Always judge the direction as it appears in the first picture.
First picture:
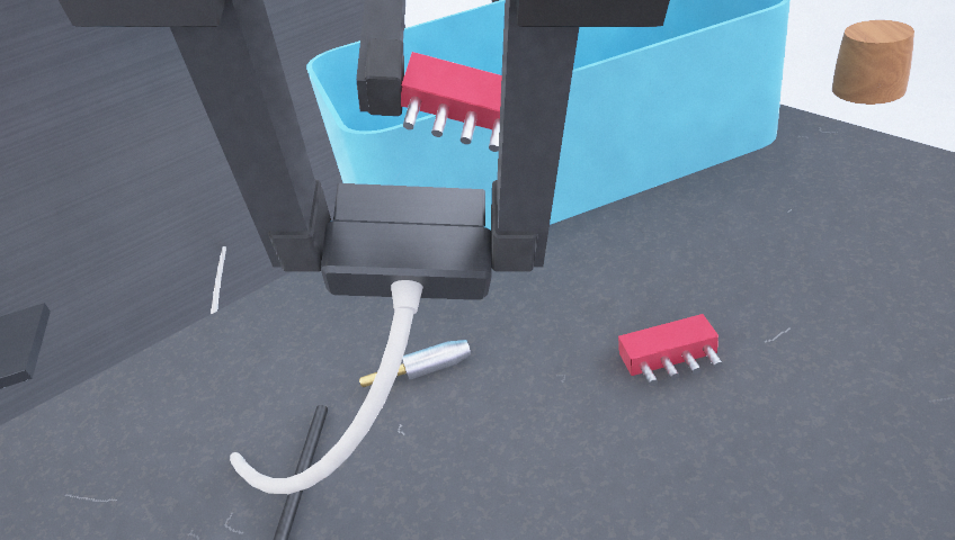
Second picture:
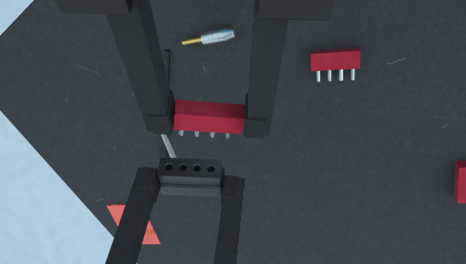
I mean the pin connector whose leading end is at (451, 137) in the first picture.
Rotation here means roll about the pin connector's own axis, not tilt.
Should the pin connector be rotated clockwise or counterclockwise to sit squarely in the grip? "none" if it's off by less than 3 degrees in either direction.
counterclockwise
